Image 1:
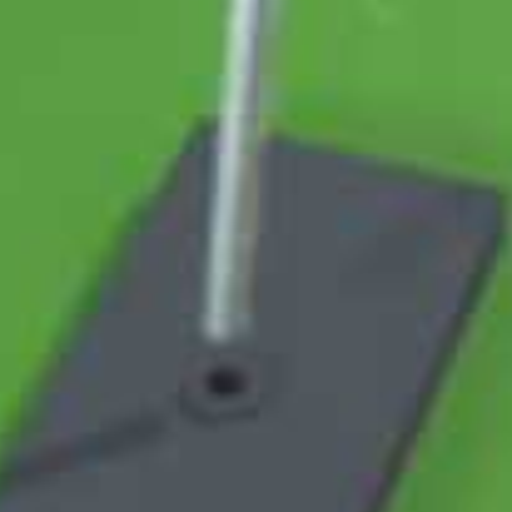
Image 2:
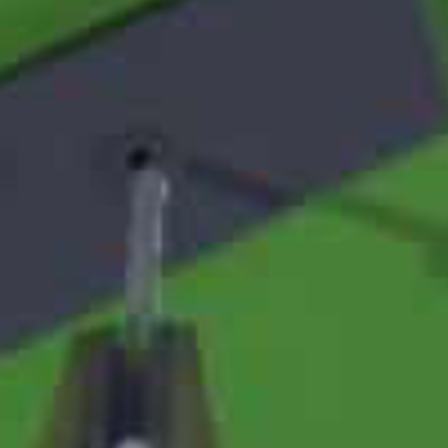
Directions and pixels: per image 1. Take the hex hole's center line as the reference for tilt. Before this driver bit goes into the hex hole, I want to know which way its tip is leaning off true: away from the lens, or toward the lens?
Toward the lens
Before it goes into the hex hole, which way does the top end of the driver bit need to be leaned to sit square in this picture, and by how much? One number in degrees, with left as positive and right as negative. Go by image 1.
8°
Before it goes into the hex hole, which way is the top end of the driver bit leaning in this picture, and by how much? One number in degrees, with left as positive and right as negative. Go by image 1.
-8°
